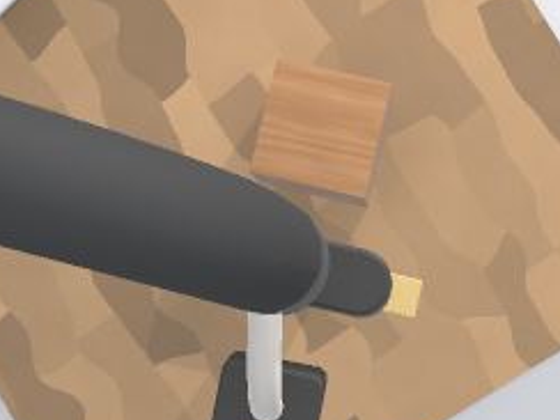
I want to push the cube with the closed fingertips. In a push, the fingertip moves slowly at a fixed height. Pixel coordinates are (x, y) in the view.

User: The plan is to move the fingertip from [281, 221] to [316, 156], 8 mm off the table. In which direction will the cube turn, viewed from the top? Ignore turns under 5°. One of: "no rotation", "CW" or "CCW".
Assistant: no rotation
